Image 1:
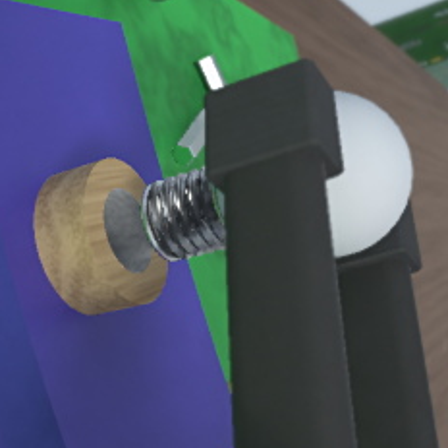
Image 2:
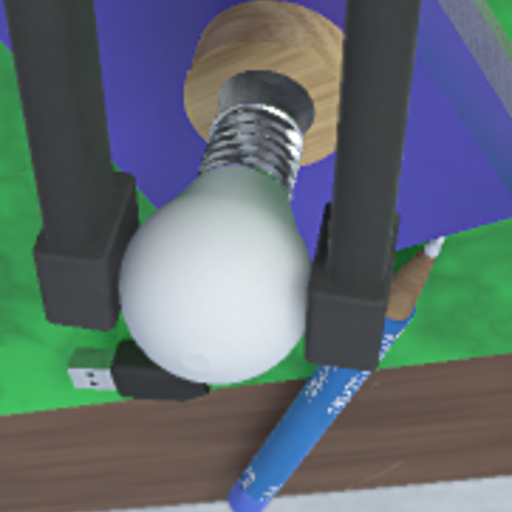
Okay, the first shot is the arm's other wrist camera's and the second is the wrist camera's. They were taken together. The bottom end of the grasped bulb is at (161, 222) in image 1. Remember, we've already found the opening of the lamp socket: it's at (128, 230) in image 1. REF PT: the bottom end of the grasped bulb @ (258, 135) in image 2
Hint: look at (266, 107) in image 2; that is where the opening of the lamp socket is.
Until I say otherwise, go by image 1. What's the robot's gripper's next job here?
It's lined up and straight, so slide it straight in.

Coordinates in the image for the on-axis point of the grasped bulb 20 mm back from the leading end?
(270, 191)

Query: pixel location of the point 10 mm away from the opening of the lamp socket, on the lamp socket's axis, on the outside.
(179, 216)

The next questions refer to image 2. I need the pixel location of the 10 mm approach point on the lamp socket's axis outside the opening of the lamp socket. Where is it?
(254, 152)

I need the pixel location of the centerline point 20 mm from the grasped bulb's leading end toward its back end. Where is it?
(231, 232)

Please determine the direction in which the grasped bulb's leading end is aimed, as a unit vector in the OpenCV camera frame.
[0.20, -0.80, 0.56]

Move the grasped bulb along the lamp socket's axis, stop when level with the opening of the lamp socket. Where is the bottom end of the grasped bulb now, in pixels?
(266, 106)

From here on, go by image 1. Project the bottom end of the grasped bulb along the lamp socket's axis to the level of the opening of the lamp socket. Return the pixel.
(128, 231)
